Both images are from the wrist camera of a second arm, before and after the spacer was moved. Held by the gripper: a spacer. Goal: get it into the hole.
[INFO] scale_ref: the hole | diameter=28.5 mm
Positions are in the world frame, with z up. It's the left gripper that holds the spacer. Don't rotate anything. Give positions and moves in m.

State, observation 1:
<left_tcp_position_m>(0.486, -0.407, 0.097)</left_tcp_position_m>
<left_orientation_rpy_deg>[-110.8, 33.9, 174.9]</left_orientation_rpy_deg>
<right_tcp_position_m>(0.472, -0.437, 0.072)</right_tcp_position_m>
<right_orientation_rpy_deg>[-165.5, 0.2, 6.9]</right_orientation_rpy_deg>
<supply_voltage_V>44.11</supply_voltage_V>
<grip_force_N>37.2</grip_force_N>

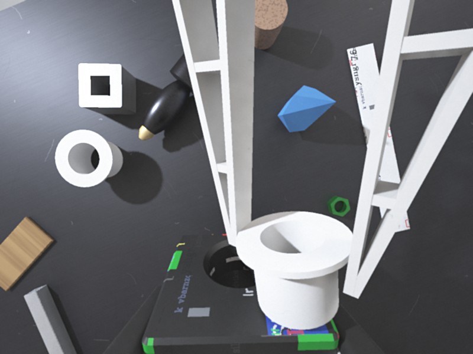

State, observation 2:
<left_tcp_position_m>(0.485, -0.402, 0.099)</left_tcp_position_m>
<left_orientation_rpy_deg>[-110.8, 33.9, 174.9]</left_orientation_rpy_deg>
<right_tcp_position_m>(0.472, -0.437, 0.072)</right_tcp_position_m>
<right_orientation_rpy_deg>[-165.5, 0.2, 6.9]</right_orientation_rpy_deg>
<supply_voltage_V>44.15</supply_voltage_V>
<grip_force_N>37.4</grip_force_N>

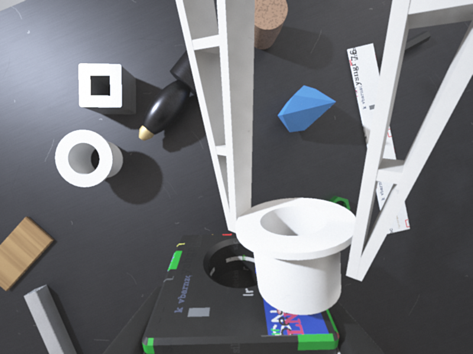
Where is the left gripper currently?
(0.485, -0.402, 0.099)
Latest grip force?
37.4 N
